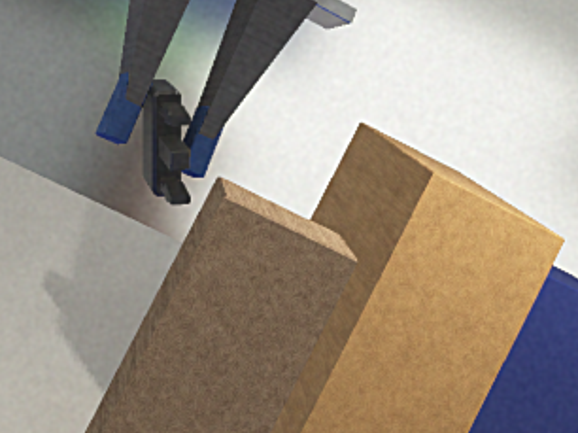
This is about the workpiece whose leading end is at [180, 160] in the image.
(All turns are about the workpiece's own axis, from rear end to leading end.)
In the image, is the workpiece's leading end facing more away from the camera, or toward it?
toward
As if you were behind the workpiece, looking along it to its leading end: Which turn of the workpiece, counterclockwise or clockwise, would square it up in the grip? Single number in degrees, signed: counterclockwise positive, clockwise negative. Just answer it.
28
